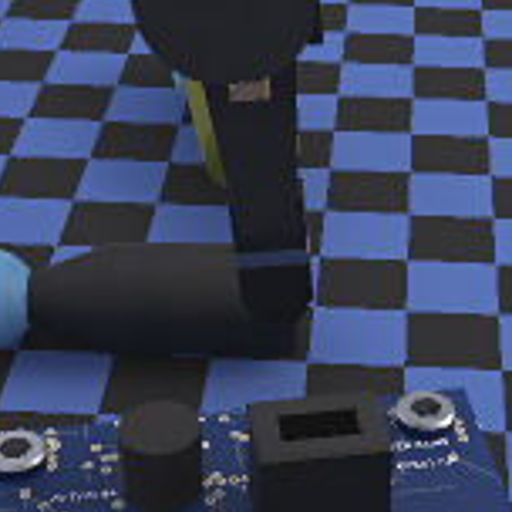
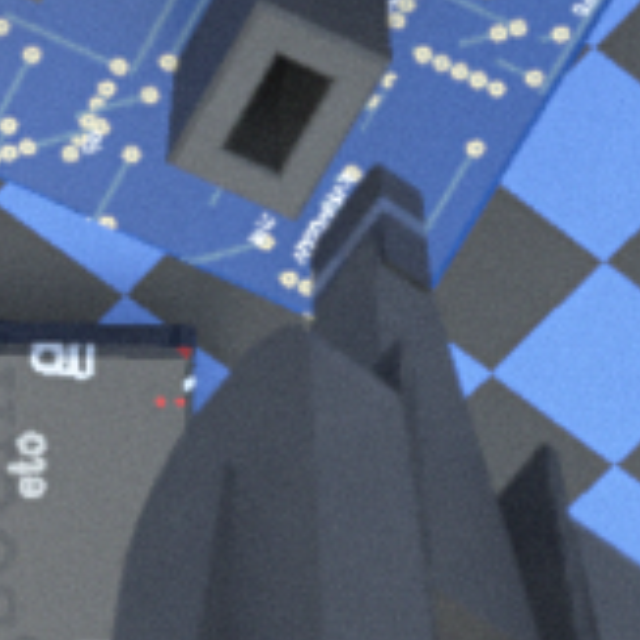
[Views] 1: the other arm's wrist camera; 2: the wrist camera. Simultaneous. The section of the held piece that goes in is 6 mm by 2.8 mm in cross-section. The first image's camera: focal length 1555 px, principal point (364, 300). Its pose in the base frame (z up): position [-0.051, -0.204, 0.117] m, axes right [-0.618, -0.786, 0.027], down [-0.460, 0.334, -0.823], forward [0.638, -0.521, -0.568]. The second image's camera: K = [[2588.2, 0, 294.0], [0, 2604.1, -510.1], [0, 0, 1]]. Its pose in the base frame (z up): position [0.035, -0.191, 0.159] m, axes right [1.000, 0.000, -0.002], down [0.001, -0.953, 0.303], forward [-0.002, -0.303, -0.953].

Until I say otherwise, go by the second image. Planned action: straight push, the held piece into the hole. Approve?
No. Swing the held piece's tail end 6 degrees away from the viewer, pivoting on its leading end. Roll it 8 degrees anticlockwise, as seen from its tail end. Move the held piece 4.7 mm to the left and 0.6 mm away from the viewer. Then guide it straight in.
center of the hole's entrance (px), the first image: (318, 423)
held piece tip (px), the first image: (281, 317)
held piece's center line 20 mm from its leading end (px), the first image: (256, 118)
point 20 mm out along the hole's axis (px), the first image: (321, 229)
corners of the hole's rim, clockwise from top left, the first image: (277, 414), (353, 406), (361, 432), (282, 440)
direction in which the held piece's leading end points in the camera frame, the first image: [0.06, 0.78, 0.62]
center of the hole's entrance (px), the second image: (278, 116)
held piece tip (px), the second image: (365, 195)
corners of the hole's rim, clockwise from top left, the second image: (277, 54), (334, 80), (278, 176), (221, 150)
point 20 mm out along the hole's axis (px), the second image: (274, 334)
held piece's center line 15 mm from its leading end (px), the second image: (373, 342)
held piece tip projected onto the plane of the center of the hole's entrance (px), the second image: (361, 105)
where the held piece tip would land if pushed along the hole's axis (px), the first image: (281, 399)
